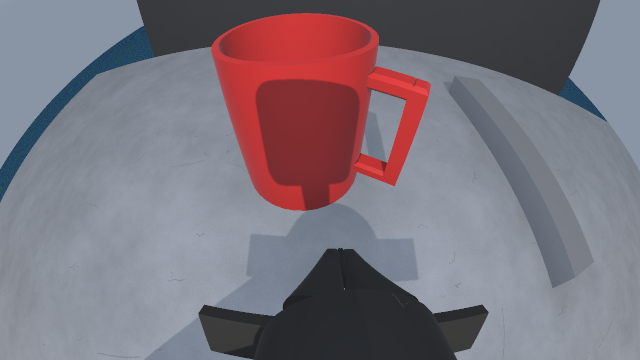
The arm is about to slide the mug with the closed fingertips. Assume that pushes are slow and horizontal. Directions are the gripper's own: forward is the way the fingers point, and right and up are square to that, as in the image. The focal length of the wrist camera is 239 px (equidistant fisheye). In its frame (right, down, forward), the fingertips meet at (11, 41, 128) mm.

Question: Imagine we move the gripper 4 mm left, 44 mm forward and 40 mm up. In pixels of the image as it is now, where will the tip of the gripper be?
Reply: (333, 169)

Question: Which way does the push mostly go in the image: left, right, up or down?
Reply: up

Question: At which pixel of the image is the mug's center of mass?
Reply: (308, 121)

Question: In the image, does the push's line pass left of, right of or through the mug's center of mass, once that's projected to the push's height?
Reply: Right of it

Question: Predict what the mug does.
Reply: It slides, and turns counterclockwise by about 10° (seen from above).
